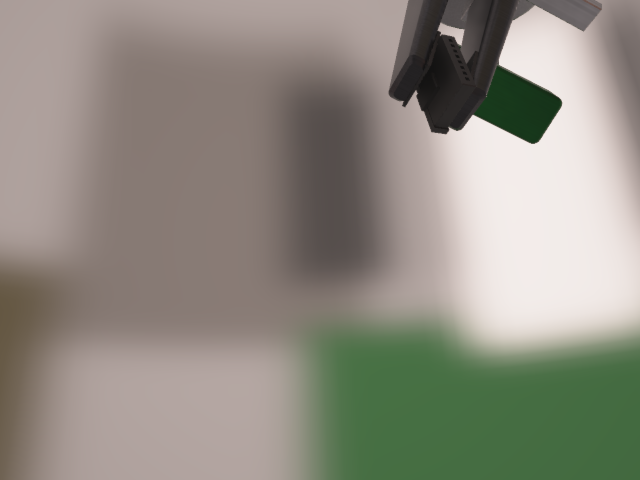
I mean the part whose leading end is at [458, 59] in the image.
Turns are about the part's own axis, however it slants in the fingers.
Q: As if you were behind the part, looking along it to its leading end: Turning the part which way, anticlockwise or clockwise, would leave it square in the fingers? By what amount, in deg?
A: anticlockwise, 27°
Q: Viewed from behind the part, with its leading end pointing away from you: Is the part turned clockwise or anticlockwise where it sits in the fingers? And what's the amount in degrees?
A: clockwise, 27°
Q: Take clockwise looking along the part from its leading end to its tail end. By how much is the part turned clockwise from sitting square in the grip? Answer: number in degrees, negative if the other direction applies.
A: -27
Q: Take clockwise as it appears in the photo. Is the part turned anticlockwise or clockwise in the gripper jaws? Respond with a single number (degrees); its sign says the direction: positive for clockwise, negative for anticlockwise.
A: -27
